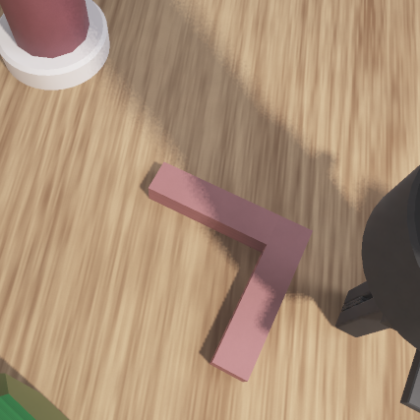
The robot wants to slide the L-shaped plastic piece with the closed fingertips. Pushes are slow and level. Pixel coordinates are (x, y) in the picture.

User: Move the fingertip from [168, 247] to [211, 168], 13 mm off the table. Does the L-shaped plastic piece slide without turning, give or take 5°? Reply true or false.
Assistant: false
